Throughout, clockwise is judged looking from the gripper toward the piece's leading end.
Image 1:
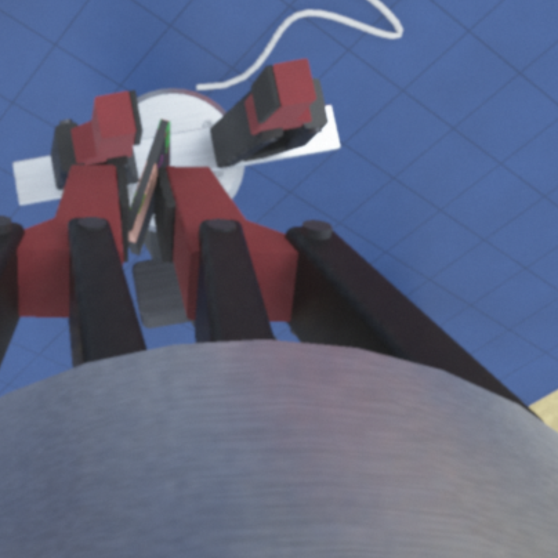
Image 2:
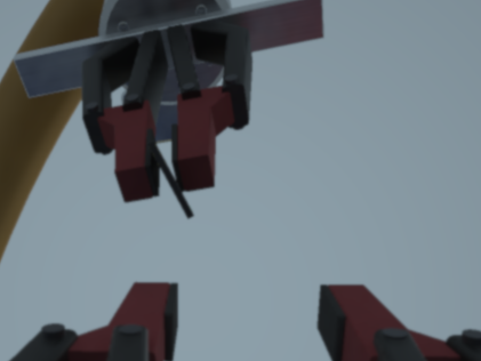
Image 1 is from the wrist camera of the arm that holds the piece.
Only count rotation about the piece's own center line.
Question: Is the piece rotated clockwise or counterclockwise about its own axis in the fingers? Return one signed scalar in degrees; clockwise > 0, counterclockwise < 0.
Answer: +18
